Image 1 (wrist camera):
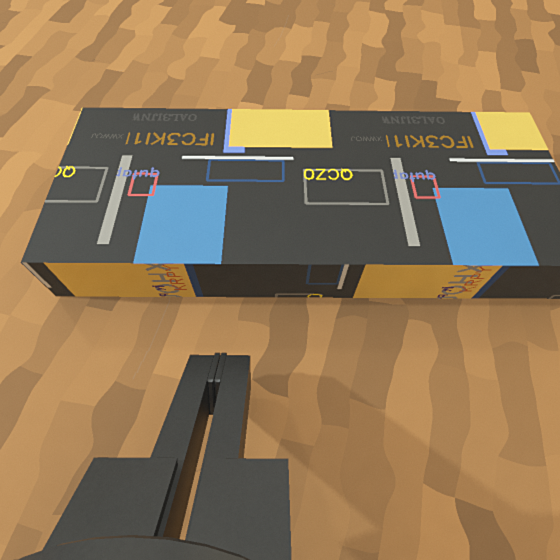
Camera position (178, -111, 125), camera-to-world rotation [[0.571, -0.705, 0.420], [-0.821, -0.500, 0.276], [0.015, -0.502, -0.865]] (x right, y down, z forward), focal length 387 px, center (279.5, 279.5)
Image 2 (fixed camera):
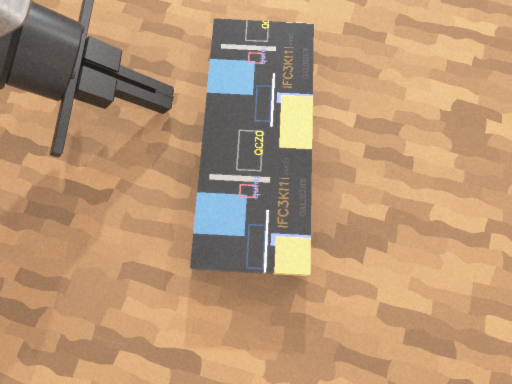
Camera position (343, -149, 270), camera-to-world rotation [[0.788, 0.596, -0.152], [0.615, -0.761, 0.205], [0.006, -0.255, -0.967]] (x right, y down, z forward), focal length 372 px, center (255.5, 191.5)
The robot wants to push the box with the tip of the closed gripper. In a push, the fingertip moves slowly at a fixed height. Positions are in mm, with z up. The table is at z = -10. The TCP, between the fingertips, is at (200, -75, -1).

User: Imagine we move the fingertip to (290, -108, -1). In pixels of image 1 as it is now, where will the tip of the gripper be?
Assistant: (426, 236)

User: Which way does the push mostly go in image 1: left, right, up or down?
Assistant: right

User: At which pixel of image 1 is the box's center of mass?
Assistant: (309, 198)

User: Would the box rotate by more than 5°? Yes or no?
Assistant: Yes

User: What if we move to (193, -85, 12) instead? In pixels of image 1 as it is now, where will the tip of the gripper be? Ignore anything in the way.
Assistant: (228, 393)

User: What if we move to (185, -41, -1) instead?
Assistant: (116, 346)

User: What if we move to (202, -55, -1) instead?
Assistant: (180, 330)
